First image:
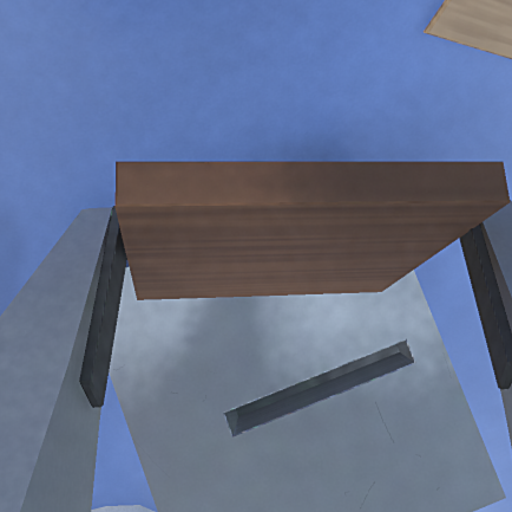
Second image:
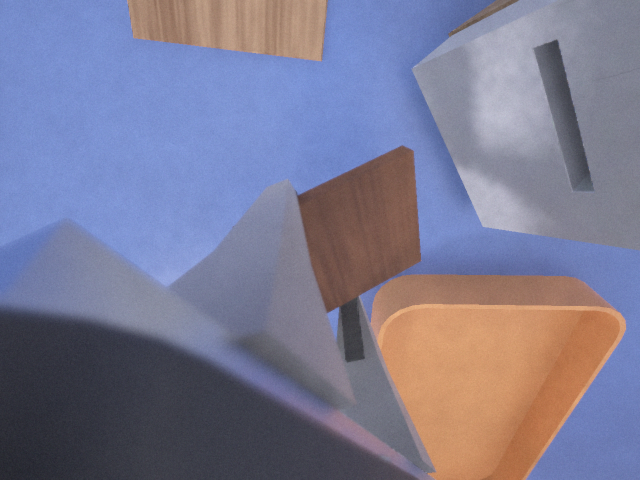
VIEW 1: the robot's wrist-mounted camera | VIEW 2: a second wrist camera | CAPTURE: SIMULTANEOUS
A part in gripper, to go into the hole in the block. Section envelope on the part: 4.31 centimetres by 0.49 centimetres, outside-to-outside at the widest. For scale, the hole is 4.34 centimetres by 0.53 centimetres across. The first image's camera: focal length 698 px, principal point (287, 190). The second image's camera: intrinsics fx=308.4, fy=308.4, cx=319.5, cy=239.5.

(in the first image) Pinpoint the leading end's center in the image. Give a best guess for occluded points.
(262, 282)

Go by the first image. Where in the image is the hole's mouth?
(320, 387)

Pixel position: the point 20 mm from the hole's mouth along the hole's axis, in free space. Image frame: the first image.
(325, 404)

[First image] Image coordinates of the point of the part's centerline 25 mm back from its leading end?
(283, 245)

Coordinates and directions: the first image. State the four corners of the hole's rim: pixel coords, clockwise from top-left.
(224, 413), (405, 340), (414, 362), (232, 436)

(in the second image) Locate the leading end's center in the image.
(413, 209)

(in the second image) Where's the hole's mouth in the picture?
(565, 126)

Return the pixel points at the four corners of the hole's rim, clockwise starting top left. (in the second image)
(532, 48), (556, 39), (593, 192), (572, 191)

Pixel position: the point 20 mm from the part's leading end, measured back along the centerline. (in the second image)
(359, 238)

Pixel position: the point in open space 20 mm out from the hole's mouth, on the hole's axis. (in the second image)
(521, 173)

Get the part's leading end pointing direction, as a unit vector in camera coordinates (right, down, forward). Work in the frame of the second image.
[0.88, -0.45, 0.16]

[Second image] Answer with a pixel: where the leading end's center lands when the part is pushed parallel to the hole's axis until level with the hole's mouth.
(480, 144)

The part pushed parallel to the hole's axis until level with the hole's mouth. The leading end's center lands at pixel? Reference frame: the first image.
(266, 280)

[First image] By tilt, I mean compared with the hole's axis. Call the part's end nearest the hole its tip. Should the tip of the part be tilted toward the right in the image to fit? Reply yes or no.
yes

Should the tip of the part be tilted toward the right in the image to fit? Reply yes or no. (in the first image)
yes

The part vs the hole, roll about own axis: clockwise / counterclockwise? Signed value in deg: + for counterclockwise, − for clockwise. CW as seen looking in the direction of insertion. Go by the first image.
-19

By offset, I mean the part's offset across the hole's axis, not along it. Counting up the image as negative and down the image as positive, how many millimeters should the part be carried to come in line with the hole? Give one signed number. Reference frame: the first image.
+23.6 mm

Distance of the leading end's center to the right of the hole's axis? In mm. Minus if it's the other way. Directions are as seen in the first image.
-11.9

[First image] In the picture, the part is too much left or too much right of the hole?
Too much left

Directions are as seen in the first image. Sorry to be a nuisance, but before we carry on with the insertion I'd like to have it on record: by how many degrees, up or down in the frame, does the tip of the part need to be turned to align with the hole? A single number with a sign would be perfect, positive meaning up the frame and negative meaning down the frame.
+13°

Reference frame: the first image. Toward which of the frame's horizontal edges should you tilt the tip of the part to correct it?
Toward the top edge

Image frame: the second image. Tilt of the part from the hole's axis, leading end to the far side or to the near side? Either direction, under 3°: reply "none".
none
